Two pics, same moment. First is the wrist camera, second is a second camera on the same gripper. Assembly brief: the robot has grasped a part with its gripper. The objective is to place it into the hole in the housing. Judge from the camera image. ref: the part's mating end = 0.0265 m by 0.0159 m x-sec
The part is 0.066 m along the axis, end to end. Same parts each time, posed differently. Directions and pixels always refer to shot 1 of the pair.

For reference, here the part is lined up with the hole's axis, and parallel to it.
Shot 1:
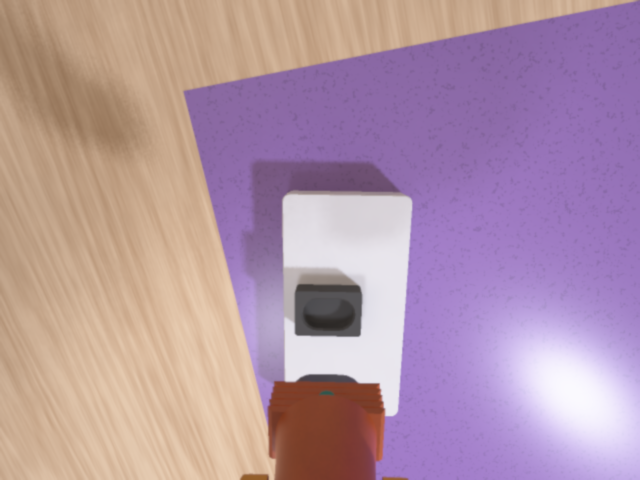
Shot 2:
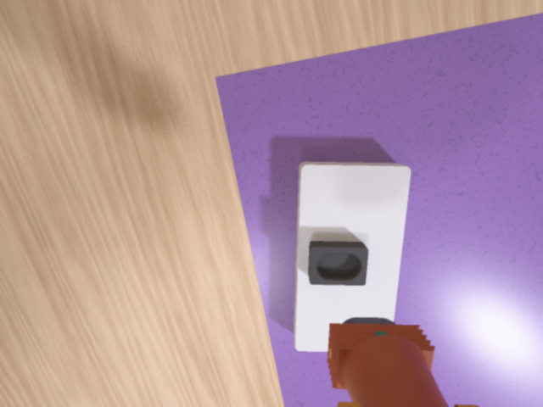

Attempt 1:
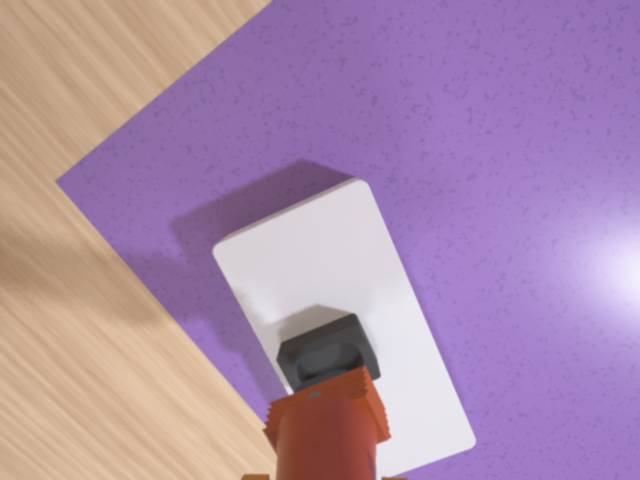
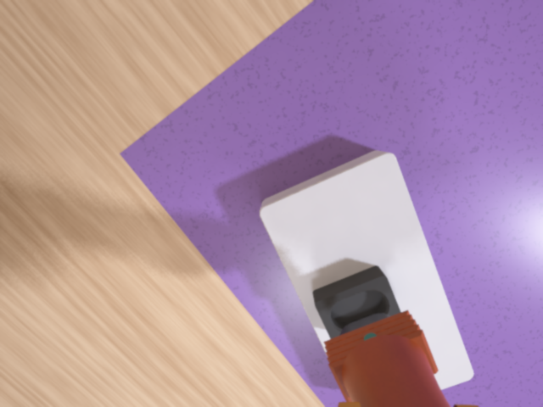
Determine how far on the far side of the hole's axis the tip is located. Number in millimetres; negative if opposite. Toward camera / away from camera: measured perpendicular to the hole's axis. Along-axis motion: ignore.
-0.4
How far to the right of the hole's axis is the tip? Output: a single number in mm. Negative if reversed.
-0.3
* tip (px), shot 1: (327, 393)
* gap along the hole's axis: 17.2 mm

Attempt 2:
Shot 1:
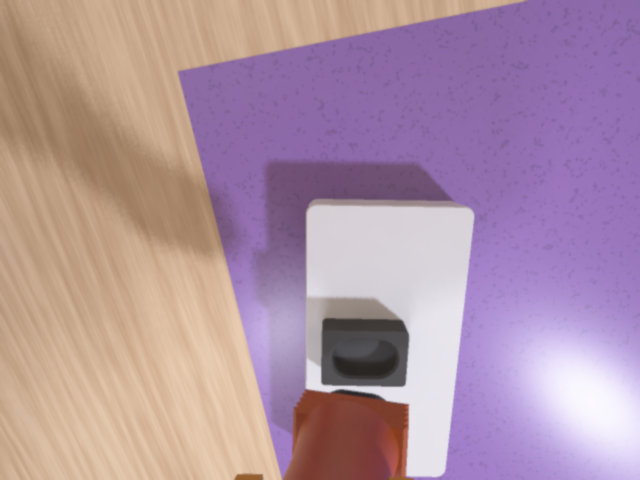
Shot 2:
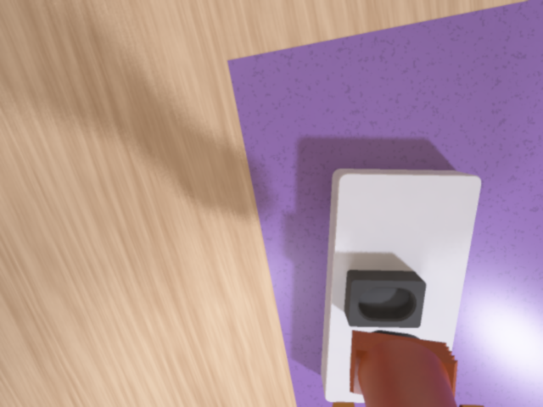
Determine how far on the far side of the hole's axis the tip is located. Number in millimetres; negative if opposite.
5.4
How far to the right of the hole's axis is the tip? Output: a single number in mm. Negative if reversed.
-5.4
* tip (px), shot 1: (357, 411)
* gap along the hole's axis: 24.7 mm

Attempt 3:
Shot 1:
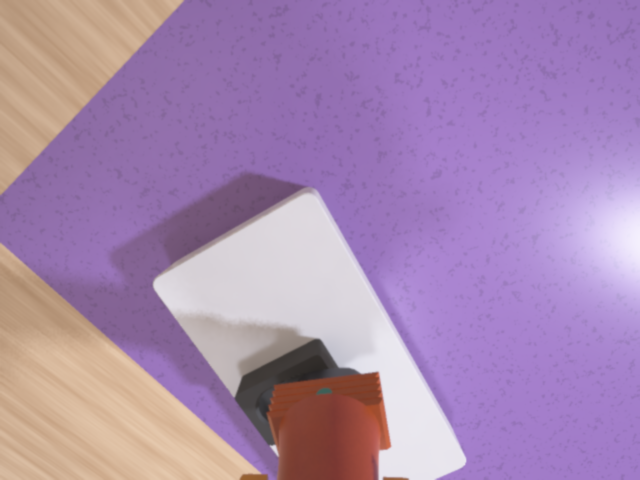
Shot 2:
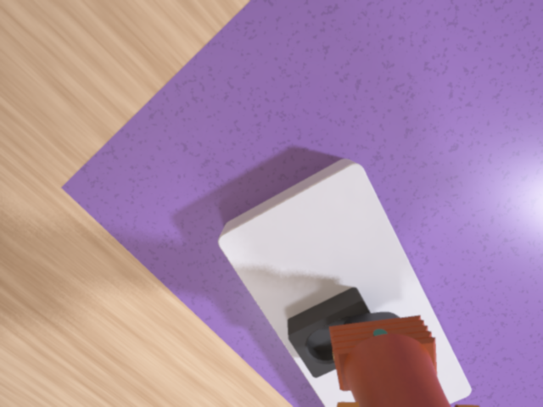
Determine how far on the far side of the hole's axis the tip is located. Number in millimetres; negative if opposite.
-8.1
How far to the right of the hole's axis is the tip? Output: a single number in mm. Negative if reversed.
13.5
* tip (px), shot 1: (331, 387)
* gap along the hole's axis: 1.3 mm
